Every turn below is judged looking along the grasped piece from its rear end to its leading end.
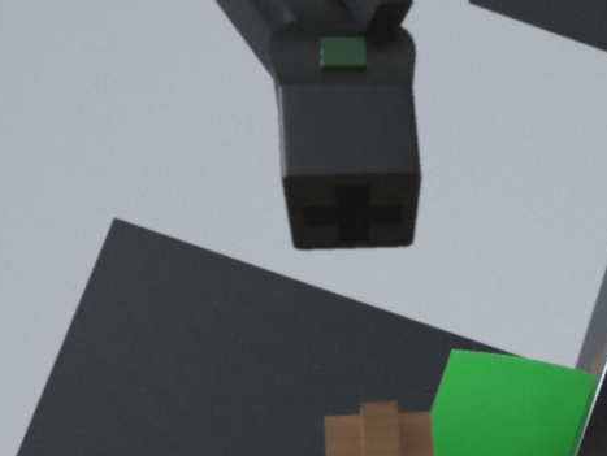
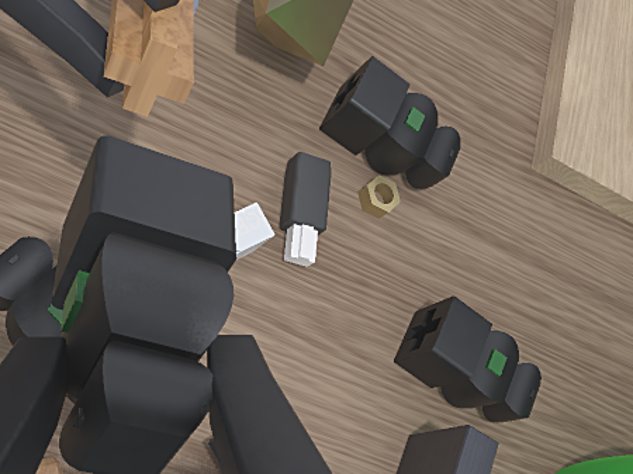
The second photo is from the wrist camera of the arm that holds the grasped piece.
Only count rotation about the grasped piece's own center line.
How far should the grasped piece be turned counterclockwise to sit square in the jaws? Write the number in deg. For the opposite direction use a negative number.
23
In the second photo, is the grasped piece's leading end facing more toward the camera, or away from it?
away
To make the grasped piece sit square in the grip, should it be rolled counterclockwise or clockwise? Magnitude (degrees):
counterclockwise, 23°
